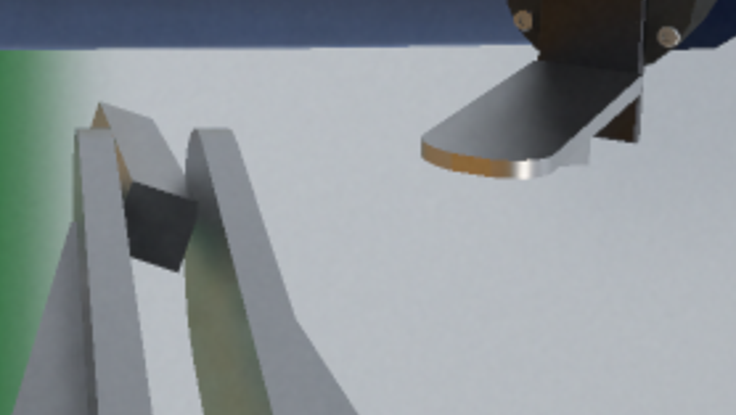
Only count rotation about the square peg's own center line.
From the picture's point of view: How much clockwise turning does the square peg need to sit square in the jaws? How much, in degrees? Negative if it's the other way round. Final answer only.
-18.7

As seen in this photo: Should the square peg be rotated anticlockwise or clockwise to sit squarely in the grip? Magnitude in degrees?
18.7° anticlockwise

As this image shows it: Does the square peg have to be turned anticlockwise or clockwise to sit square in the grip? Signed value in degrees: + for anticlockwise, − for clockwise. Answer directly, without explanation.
+18.7
